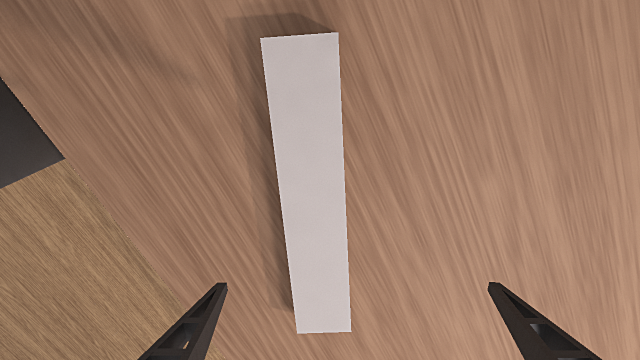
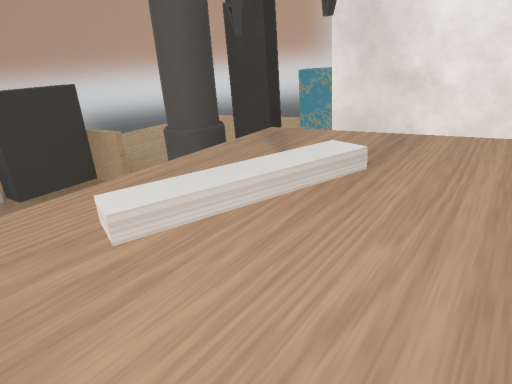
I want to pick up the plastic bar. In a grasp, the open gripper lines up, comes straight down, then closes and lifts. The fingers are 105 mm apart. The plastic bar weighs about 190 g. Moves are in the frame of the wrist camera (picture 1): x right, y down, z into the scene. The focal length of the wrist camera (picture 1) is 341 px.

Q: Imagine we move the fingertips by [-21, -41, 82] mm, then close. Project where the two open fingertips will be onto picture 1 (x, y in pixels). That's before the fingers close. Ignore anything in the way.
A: [228, 184] and [391, 182]

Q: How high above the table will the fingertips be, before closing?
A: 30 mm

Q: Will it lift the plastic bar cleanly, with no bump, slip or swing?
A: No.
